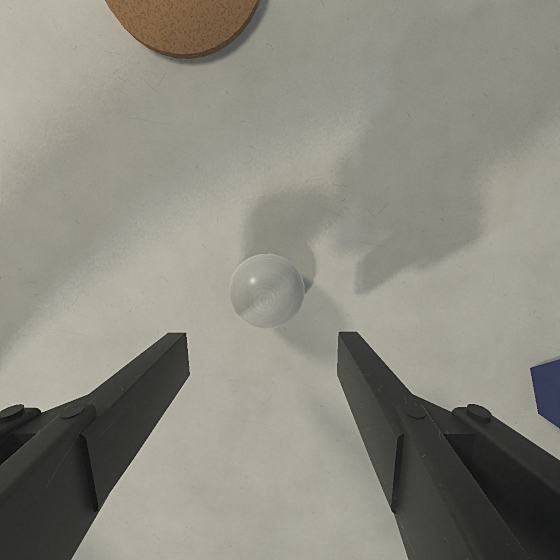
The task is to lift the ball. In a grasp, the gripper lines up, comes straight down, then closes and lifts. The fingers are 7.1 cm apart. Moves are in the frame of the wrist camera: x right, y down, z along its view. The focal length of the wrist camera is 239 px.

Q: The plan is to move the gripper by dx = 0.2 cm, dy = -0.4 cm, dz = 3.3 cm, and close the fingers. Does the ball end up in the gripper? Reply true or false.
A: false

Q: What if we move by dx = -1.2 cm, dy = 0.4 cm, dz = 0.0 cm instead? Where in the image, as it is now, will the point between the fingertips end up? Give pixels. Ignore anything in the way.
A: [238, 362]

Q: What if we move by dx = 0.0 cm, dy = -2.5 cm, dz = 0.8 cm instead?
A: [263, 299]

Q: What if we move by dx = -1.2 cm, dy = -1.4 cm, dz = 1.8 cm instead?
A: [242, 318]

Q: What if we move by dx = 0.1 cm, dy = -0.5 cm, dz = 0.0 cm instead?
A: [265, 343]
